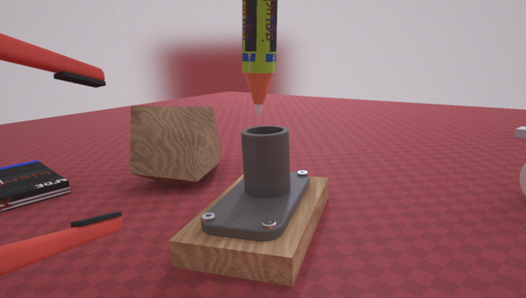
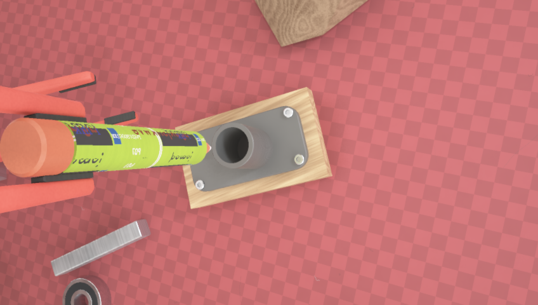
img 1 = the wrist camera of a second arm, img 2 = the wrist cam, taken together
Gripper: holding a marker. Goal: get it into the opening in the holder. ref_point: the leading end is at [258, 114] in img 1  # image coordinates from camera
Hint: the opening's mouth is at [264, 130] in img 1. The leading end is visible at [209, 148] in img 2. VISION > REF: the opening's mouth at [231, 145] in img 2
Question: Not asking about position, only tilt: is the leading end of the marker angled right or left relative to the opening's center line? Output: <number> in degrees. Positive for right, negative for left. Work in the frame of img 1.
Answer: -4
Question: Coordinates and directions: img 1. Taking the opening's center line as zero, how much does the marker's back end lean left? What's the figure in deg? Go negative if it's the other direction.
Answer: -4
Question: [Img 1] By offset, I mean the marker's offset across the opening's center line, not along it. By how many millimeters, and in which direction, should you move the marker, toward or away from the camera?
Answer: 8.6 mm away from the camera
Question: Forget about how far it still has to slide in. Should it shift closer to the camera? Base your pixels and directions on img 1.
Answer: No
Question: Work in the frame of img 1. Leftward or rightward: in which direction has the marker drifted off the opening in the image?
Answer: Leftward
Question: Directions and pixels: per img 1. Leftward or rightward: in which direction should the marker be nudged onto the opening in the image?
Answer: Rightward
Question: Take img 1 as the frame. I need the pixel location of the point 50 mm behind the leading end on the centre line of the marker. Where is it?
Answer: [259, 13]
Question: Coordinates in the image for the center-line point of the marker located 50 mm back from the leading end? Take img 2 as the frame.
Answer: [163, 147]
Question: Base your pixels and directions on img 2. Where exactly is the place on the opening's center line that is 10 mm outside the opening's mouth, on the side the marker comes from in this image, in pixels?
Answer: [224, 144]
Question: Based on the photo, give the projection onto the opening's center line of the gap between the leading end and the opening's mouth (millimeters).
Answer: 10.6 mm
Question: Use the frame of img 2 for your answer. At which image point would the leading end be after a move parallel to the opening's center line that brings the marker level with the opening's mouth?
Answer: [218, 149]
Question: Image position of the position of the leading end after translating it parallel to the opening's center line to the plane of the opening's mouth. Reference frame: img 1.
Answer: [259, 133]
